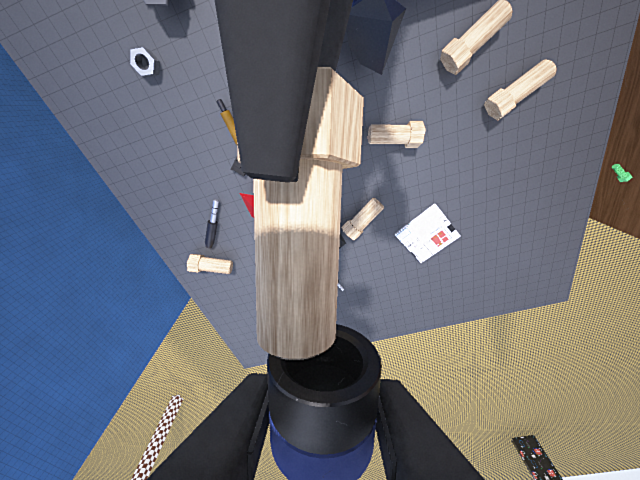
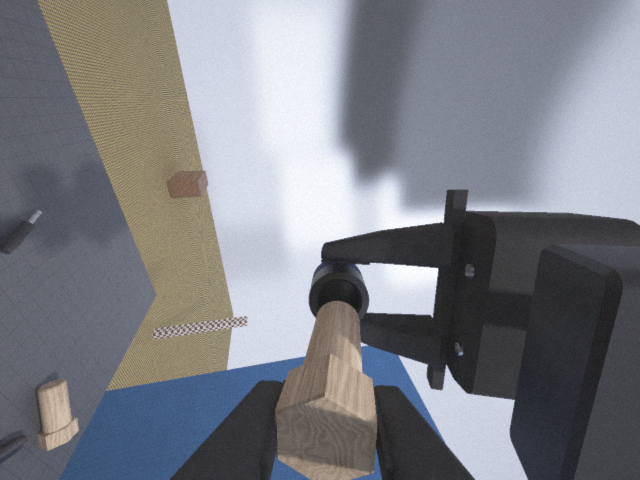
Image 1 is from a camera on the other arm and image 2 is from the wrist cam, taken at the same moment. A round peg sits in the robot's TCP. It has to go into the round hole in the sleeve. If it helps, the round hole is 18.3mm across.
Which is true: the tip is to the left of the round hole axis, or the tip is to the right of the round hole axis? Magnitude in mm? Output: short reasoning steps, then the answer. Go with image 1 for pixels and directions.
Tip at [296, 338], round hole at [324, 354]
Gap along the axis ≈ 3.9 mm
Pushed straight in, it lands at [296, 352]
Its miss has a component of 27.4 px to the left
Scale that way ≈ 4.24 px/mm
Offset = 27.4 / 4.24 = 6.5 mm
Answer: 6.5 mm left
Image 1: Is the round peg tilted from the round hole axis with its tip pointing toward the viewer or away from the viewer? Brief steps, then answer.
If it were straight, the round peg would be seen about 53° from end-on
It's seen about 58° from end-on
Its back end leans 58 - 53 = 5° away from the viewer, so its tip points toward the viewer
Answer: Toward
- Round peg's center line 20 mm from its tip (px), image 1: [297, 254]
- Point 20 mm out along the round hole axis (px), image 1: [326, 275]
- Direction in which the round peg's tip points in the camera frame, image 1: [-0.03, 0.98, 0.18]
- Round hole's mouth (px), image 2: [338, 301]
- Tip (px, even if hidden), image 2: [337, 319]
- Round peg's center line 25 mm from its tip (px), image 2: [333, 359]
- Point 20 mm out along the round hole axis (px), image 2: [340, 326]
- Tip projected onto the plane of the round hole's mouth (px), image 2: [337, 315]
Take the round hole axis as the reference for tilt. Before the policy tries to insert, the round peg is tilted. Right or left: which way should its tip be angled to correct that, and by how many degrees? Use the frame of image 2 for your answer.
Left, 5 degrees
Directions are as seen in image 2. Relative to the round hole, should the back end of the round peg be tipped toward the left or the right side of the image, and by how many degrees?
Toward the right side, 5 degrees
